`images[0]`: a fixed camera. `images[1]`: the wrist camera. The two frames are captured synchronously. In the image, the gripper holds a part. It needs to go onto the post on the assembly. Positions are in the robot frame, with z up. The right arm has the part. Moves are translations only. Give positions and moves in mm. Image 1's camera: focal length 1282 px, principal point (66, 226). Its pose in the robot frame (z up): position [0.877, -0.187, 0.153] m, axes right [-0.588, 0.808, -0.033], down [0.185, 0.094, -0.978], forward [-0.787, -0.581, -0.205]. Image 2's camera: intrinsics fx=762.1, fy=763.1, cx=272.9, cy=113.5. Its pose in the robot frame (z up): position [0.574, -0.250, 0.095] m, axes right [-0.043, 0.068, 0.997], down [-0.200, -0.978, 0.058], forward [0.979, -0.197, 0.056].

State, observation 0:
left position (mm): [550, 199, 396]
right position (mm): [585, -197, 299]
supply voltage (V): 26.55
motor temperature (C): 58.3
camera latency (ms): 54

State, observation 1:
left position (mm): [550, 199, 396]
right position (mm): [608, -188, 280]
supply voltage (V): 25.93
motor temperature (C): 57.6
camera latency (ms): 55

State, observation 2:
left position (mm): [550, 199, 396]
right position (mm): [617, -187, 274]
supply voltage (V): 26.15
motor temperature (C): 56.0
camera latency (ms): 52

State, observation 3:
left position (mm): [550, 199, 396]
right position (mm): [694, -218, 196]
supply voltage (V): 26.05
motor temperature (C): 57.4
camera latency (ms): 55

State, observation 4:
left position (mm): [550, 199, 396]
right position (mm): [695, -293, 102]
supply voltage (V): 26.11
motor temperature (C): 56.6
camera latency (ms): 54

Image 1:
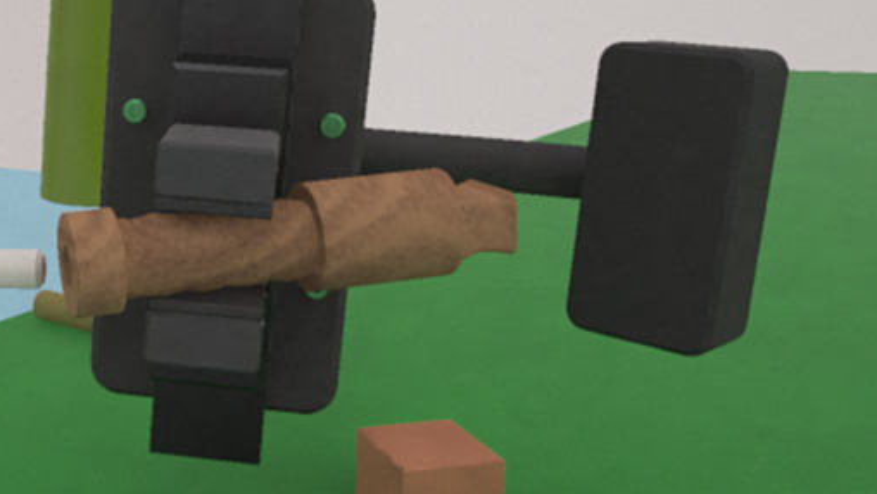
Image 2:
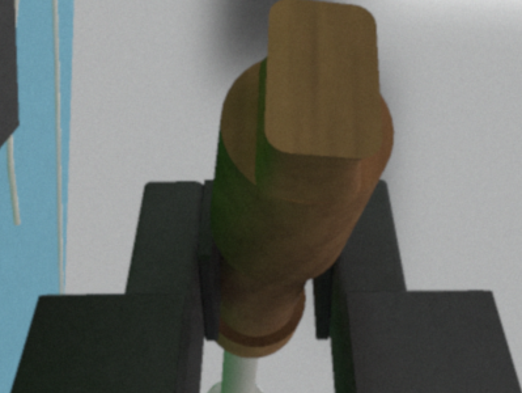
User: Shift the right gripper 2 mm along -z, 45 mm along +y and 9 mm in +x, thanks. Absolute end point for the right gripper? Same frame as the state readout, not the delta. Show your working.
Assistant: Now at [695, -293, 102]
Move by [9, 45, -2]
x: 695 + 9 = 704
y: -293 + 45 = -248
z: 102 - 2 = 100
Final answer: [704, -248, 100]
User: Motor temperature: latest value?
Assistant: 56.6 C
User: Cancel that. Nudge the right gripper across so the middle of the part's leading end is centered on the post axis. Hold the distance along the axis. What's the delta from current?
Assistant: [-2, -1, -1]
